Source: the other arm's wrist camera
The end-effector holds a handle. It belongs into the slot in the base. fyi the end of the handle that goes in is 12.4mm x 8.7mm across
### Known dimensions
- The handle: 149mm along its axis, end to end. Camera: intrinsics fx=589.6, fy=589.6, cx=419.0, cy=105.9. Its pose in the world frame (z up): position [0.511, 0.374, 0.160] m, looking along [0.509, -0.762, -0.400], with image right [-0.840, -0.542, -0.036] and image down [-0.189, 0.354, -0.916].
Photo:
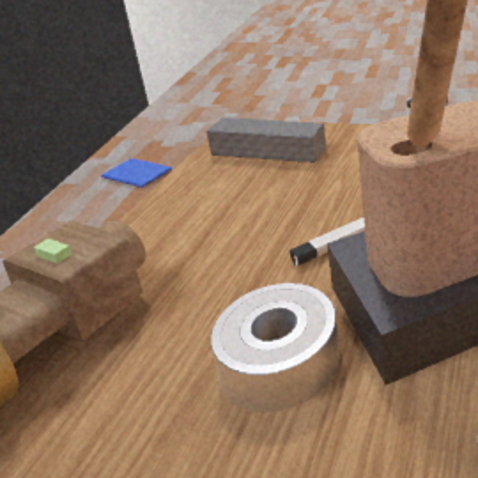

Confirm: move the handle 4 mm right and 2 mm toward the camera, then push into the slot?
No. That move goes the wrong way. Tilt the handle's top 8 degrees left and 20 degrees away from the camera, pivoting on its leading end. Roll it 27 degrees clockwise, as seen from its top. Move the handle 4 mm left and 2 mm toward the camera. Then guide it straight in.

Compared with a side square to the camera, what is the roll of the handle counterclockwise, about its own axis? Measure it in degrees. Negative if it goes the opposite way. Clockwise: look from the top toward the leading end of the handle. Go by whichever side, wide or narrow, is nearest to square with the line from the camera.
-30

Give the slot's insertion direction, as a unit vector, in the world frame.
[0.00, 0.00, -1.00]

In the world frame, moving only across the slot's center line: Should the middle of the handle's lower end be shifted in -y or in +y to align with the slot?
+y

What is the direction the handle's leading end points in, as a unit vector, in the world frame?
[0.31, -0.20, -0.93]

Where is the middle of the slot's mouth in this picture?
(411, 146)

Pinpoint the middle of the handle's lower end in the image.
(422, 139)

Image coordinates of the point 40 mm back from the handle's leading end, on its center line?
(440, 41)

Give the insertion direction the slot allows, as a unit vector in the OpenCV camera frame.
[0.04, 0.92, 0.40]

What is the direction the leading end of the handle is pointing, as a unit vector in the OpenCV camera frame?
[-0.12, 0.72, 0.68]

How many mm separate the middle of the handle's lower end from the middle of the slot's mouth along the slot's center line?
1 mm

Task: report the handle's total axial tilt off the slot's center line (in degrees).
22 degrees
